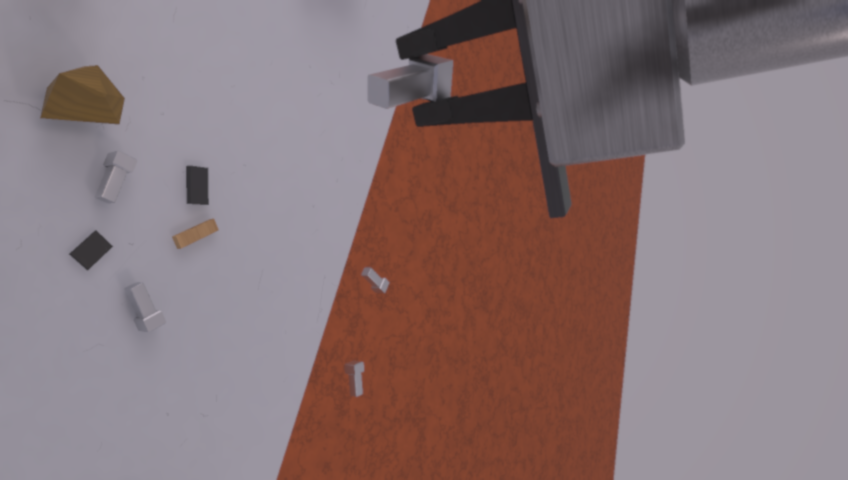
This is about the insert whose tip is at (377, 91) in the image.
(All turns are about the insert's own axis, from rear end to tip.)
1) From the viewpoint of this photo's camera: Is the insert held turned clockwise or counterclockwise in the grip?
Clockwise
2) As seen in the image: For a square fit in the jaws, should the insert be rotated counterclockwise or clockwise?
Counterclockwise
